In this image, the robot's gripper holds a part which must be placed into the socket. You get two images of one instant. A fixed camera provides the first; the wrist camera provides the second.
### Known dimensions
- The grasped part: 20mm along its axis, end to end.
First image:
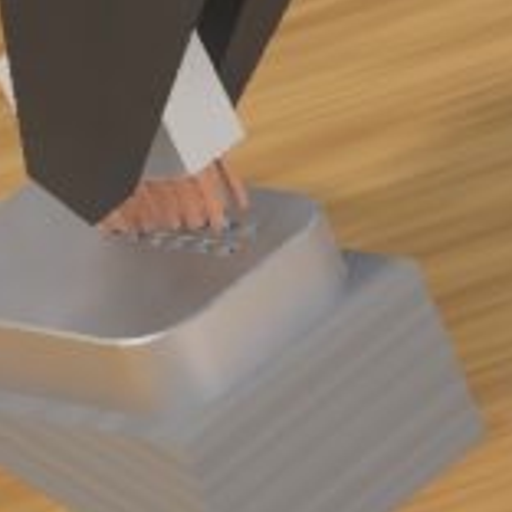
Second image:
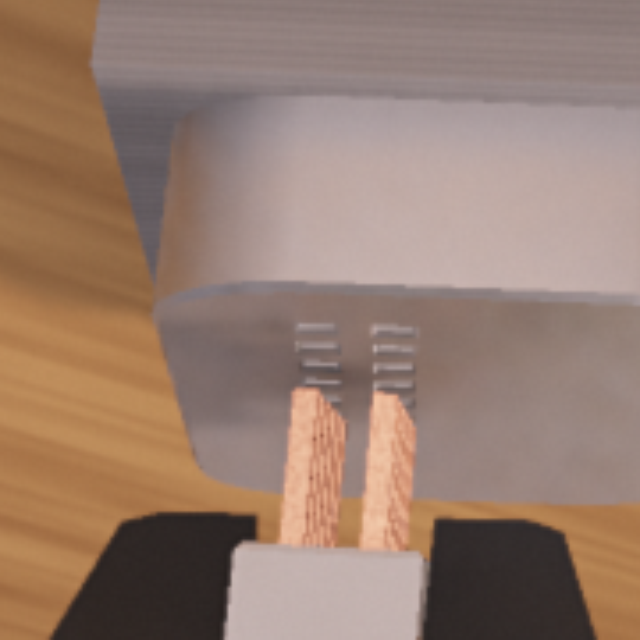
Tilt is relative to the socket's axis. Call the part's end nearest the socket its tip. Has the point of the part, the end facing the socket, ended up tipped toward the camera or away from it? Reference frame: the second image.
Toward the camera
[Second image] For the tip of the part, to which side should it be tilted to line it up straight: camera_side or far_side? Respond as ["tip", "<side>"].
["tip", "far_side"]
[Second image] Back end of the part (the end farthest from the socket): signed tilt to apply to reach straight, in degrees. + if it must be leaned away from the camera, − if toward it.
-8°
